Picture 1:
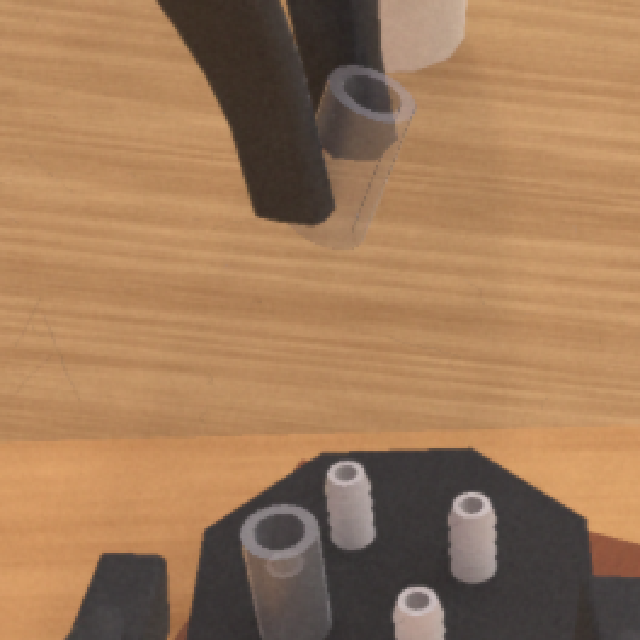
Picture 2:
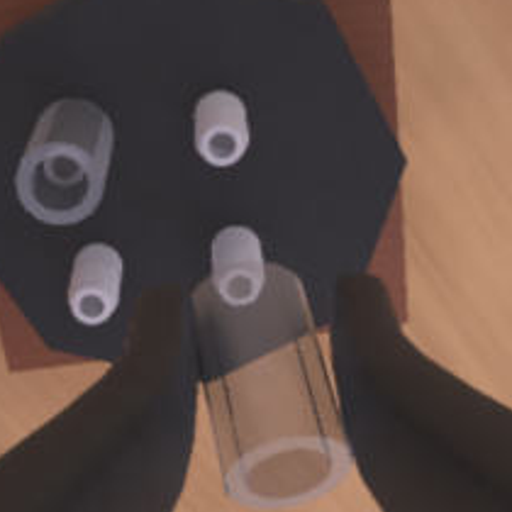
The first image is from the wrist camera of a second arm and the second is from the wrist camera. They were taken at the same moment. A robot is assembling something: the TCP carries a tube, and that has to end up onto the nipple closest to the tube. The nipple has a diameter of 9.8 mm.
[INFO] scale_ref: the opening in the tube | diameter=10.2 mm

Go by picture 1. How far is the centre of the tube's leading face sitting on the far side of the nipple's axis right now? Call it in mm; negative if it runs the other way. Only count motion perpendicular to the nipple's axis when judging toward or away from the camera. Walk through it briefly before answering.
Picture 1: leading end at (325, 222), nipple at (345, 473)
Picture 2: leading end at (245, 301), nipple at (222, 145)
Let g be the gap along the axis, d the offset away from picture 1's camera, and s the offset to the right in picture 1
s ≈ 1.5 mm
In picture 1 it looks 44.8 mm out along the axis: 0.75 g + 0.66 d = 44.8
In picture 2 it looks 1.3 mm across the axis (right is positive): 0.85 d + 0.52 s = 1.3
Solving: g = 59.2 mm, d = 0.6 mm
Answer: 0.6
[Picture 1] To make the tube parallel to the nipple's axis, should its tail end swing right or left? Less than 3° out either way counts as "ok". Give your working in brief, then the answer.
Leading end at (325, 222)
20 mm back along its center line: (359, 128)
If it were straight, that would be at (313, 118)
The difference has a component of 44.7 px right
At about 5.94 px/mm, that's 44.7 / 5.94 = 7.5 mm
Its tail end leans asin(7.5 / 20) = 22° that way, so its leading end points left
Answer: Left
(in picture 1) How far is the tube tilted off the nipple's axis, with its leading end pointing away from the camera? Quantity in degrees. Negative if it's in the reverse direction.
6
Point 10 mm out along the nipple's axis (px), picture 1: (341, 436)
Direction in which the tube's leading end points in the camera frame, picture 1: [-0.34, 0.60, 0.72]
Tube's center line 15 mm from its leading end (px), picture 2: (268, 393)
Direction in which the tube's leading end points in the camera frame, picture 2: [-0.22, -0.77, 0.59]
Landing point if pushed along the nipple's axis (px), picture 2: (229, 150)
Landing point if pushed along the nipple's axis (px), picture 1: (352, 470)
